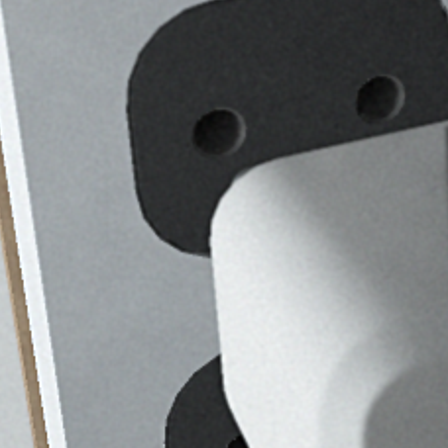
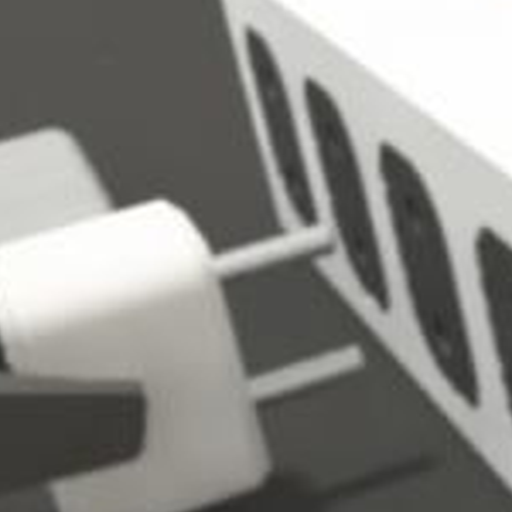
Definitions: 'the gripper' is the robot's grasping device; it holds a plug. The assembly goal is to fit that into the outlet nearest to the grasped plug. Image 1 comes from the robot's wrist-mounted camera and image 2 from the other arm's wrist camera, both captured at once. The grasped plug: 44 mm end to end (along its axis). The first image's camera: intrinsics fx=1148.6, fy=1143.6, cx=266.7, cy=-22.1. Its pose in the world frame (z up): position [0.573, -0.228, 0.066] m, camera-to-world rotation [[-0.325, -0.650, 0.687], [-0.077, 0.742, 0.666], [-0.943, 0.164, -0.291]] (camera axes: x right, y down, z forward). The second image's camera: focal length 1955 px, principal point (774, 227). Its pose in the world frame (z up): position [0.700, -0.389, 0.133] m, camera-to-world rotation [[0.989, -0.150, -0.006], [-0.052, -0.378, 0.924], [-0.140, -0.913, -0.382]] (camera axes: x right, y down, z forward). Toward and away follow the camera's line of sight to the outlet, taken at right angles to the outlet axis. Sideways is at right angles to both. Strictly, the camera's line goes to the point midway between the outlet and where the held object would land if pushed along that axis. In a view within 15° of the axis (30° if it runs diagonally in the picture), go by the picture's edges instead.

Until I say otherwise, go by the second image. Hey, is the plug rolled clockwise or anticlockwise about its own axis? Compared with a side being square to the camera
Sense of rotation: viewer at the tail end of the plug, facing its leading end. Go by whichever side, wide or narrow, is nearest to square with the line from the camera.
Clockwise
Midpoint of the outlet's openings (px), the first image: (301, 116)
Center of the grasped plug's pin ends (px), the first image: (340, 163)
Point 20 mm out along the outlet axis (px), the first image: (376, 198)
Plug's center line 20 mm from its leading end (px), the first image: (430, 264)
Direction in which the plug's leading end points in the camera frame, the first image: [-0.33, -0.28, 0.90]
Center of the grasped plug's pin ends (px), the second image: (348, 299)
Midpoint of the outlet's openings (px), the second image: (428, 276)
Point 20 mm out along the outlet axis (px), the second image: (291, 319)
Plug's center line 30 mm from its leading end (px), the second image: (133, 368)
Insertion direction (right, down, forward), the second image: [0.88, -0.29, 0.38]
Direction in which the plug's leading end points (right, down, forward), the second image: [0.88, -0.30, 0.38]
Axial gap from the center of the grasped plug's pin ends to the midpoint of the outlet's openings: 12 mm
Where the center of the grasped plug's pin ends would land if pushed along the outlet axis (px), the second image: (427, 274)
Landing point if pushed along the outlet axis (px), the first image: (299, 118)
